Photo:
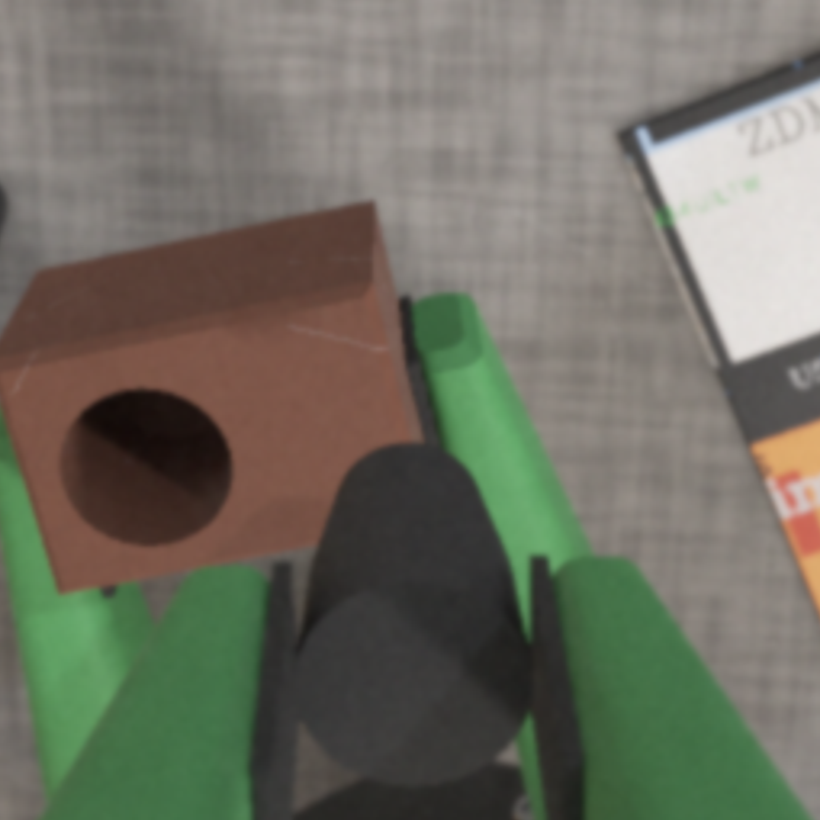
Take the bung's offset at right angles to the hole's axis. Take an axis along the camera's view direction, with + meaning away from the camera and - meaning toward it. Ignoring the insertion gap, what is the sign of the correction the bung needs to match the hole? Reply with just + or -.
+
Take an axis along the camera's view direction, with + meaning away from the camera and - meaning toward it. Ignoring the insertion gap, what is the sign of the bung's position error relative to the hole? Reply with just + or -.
-
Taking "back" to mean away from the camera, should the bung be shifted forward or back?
back
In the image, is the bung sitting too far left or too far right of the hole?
Right
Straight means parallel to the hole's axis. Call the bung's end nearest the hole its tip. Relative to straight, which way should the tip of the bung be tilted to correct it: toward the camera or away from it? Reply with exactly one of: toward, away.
away
